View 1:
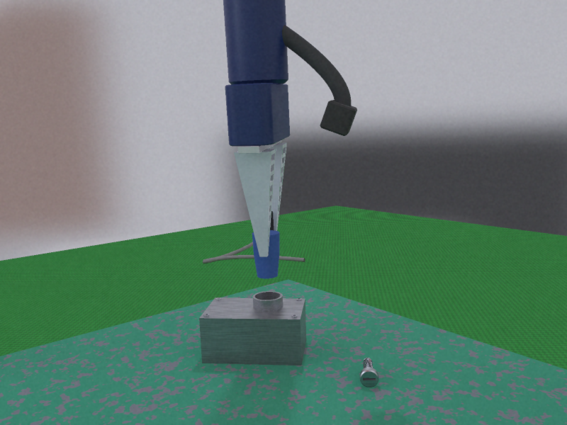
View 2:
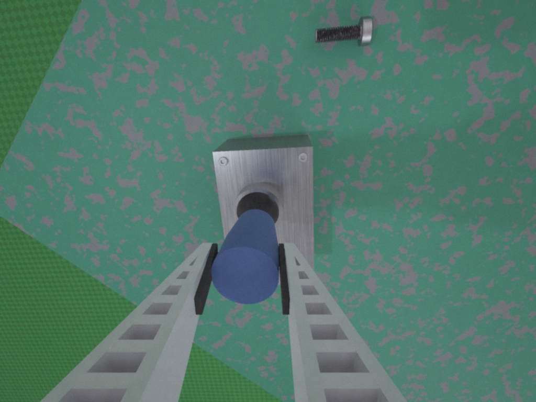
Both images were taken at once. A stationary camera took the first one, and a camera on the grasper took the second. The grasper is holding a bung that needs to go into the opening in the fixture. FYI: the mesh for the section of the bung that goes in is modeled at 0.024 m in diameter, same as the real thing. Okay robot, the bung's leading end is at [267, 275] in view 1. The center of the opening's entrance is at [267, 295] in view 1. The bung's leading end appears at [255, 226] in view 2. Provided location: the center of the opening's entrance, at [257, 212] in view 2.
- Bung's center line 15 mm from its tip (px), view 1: [266, 260]
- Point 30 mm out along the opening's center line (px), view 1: [266, 265]
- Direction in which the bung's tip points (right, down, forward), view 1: [0.03, 0.99, 0.16]
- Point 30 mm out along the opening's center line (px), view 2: [251, 237]
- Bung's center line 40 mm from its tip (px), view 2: [245, 274]
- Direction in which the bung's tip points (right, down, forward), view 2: [0.07, -0.36, 0.93]
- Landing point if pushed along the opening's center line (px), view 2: [259, 210]
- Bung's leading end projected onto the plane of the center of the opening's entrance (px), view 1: [268, 296]
